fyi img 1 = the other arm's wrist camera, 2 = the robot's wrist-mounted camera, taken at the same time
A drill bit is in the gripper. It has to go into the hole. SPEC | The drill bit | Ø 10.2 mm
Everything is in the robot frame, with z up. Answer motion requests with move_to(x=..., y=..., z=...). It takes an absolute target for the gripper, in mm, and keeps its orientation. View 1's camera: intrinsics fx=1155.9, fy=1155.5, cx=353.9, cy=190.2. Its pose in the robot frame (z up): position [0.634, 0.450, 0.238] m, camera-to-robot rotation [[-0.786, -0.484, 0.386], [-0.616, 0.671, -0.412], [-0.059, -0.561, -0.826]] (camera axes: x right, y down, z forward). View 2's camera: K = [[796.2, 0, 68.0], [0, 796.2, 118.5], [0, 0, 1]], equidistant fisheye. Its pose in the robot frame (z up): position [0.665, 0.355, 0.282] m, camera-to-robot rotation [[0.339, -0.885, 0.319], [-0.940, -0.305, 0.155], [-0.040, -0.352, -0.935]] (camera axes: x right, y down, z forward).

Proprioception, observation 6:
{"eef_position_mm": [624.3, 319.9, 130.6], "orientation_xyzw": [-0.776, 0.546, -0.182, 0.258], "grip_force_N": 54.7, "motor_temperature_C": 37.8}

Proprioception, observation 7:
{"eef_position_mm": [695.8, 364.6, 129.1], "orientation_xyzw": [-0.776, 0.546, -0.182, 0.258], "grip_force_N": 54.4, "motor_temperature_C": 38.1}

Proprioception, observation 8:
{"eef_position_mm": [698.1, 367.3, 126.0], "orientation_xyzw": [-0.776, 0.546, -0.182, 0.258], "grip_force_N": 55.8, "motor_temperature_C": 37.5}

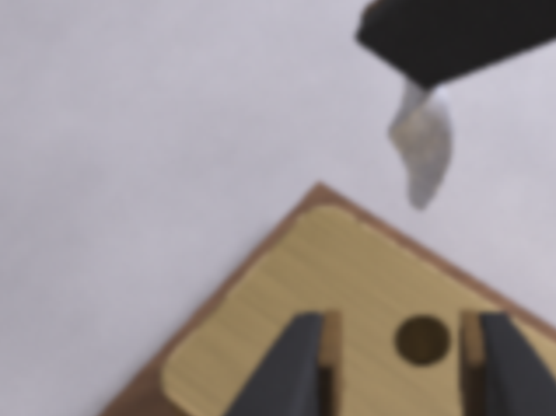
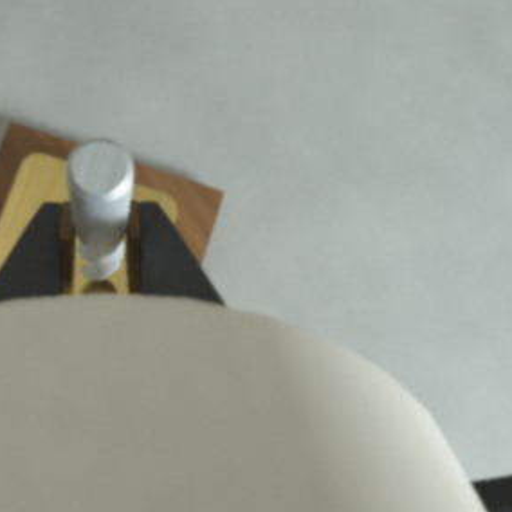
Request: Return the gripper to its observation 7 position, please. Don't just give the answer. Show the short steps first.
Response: Now at [698.1, 367.3, 126.0]
Move by [-2.3, -2.7, 3.1]
x: 698.1 - 2.3 = 695.8
y: 367.3 - 2.7 = 364.6
z: 126.0 + 3.1 = 129.1
So: move_to(x=695.8, y=364.6, z=129.1)
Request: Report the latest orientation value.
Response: [-0.776, 0.546, -0.182, 0.258]
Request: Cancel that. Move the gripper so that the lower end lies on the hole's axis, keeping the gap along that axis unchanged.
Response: move_to(x=698.1, y=367.9, z=126.0)
